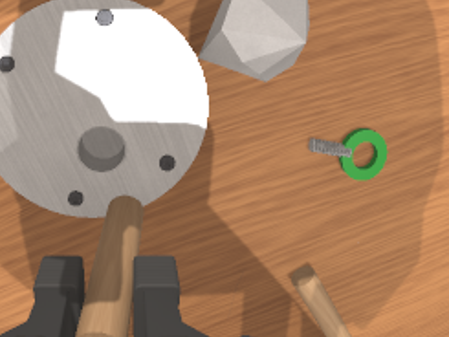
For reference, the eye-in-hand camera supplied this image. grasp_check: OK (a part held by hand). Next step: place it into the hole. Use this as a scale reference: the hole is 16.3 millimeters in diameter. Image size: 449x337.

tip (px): [125, 211]
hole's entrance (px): [101, 150]
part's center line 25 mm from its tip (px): [117, 255]
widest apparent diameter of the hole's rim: 47 px
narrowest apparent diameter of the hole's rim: 44 px
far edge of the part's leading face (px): [124, 225]
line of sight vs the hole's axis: 18 degrees
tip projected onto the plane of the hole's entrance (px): [125, 204]
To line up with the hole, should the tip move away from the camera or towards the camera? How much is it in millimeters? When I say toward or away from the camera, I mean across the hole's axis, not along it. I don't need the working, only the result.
20 mm towards
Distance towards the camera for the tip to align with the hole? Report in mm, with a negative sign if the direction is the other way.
20
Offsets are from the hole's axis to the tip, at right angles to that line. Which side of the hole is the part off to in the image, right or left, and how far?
Right, 10 mm
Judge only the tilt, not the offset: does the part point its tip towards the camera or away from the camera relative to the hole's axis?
towards
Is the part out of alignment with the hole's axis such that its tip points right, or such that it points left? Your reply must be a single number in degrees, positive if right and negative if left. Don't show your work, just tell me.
5
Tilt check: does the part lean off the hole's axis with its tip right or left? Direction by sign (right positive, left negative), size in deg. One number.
5
